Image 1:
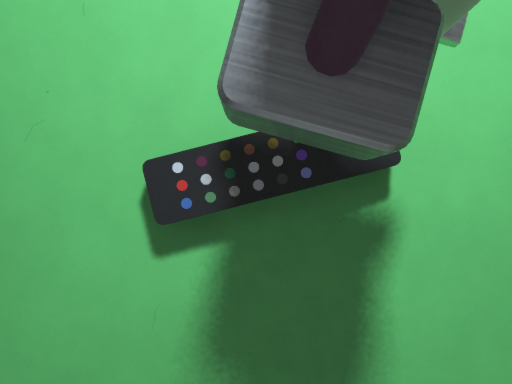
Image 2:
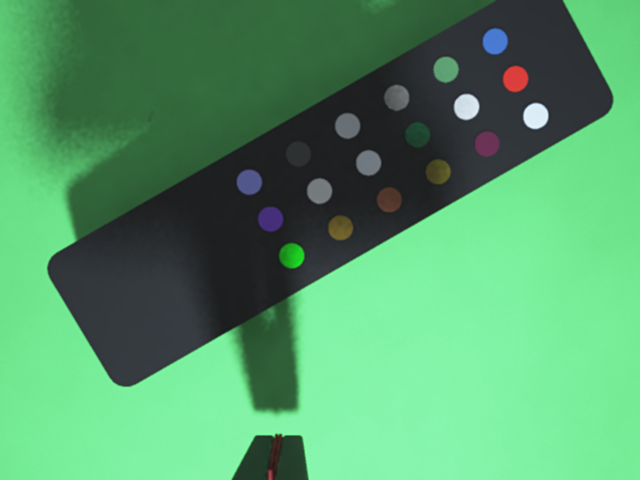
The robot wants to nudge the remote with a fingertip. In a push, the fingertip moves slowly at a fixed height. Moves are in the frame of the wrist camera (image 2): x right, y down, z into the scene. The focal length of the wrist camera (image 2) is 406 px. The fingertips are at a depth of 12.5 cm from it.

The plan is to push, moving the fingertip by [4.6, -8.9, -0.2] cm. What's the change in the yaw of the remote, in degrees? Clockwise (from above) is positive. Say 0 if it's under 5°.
-12
